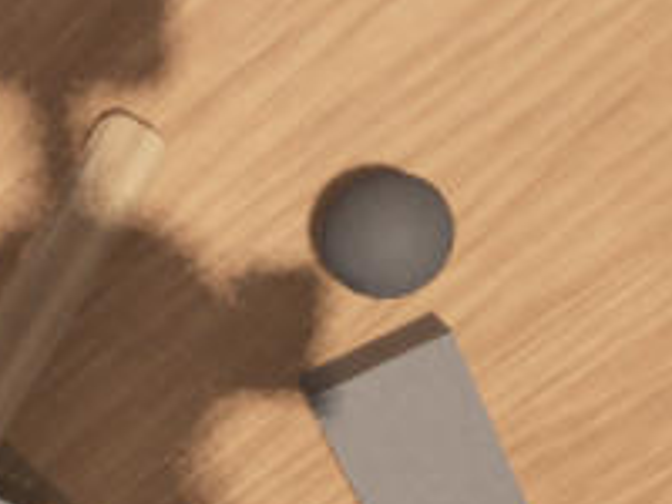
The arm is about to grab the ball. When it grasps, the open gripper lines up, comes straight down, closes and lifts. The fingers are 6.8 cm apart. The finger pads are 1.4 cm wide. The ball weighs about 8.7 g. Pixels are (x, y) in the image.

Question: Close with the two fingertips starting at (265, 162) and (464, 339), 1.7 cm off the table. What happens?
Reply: It's held firmly, and lifts cleanly.
